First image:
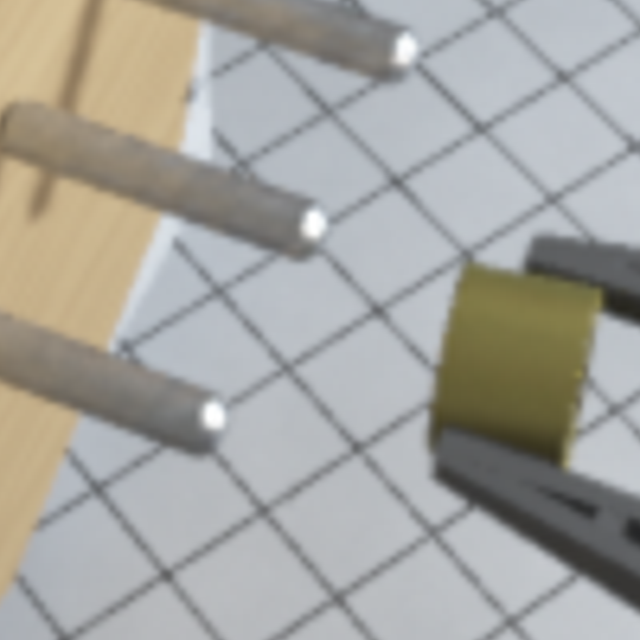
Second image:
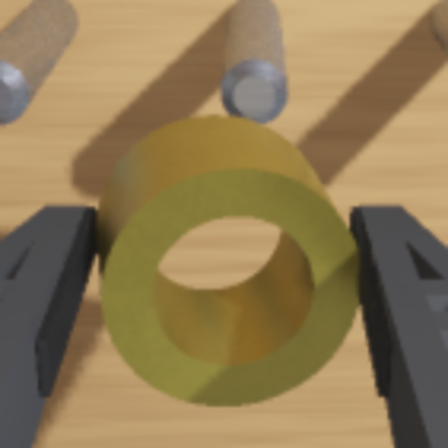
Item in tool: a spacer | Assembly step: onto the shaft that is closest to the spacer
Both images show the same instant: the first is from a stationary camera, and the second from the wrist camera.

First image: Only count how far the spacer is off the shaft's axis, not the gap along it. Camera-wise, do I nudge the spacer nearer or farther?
nearer
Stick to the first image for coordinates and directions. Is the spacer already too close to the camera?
No
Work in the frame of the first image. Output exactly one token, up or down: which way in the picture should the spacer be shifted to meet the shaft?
up
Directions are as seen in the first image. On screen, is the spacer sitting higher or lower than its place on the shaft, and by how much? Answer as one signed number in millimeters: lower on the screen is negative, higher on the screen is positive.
-9.2 mm
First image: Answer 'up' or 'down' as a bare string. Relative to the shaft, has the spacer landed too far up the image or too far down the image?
down
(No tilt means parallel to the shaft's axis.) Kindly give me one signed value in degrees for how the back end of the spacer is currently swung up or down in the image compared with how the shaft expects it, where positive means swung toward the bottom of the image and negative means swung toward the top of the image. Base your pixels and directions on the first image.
-7°
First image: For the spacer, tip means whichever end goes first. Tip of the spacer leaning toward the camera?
Yes
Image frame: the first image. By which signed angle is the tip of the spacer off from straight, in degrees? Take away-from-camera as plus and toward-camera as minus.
-5°
